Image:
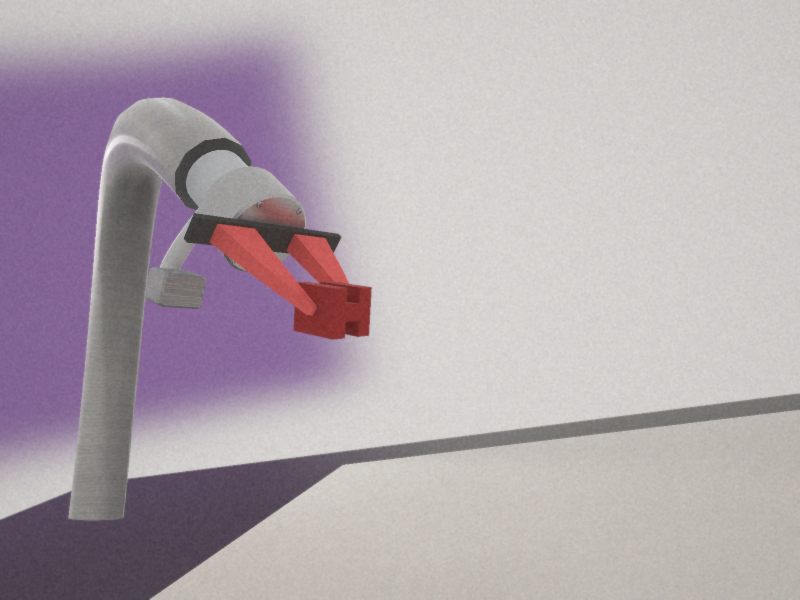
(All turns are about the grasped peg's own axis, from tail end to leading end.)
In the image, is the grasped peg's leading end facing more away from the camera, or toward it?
Toward
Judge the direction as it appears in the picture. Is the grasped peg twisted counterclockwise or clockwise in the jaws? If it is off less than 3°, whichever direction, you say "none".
Counterclockwise
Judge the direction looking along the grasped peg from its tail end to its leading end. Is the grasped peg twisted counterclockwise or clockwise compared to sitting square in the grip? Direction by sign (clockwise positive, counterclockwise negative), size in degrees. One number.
4
